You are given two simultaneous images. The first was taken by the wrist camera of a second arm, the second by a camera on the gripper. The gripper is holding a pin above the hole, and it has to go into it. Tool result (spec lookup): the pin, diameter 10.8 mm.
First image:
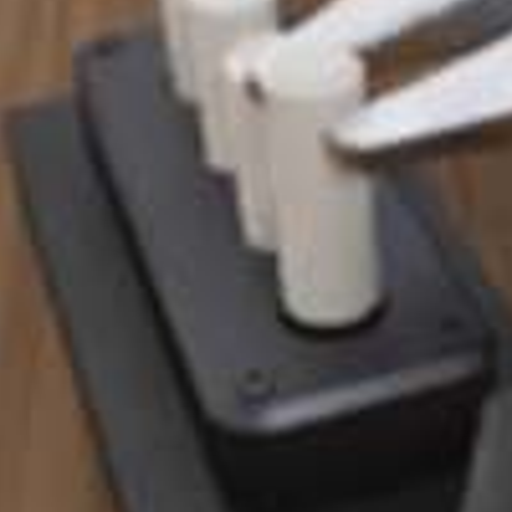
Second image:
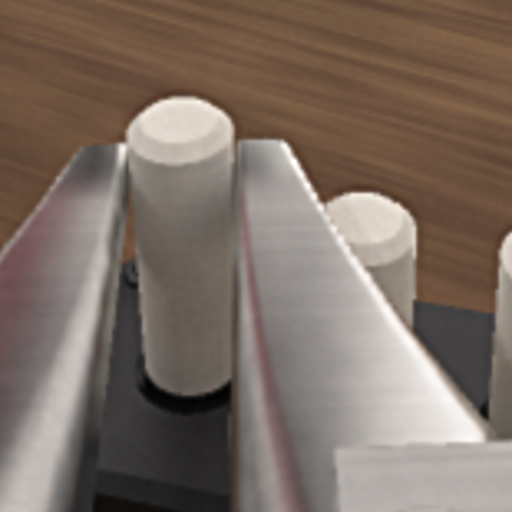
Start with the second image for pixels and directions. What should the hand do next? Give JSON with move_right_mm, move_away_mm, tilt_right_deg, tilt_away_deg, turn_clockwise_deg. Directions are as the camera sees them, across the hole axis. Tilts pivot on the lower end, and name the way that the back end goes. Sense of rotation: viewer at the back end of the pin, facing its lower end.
{"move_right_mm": -0.1, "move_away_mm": 0.1, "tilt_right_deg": 0, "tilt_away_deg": 0, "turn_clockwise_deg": 0}
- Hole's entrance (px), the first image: [332, 305]
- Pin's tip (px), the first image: [332, 304]
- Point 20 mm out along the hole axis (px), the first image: [319, 164]
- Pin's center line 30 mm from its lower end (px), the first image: [312, 85]
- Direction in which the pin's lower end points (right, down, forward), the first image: [-0.01, 0.84, 0.55]
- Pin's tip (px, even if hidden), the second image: [193, 366]
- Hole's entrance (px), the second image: [193, 367]
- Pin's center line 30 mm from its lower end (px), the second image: [180, 144]
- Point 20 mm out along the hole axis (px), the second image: [184, 224]
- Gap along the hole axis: 0.2 mm
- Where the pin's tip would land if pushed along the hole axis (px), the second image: [193, 367]
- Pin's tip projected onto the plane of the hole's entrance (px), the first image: [332, 305]
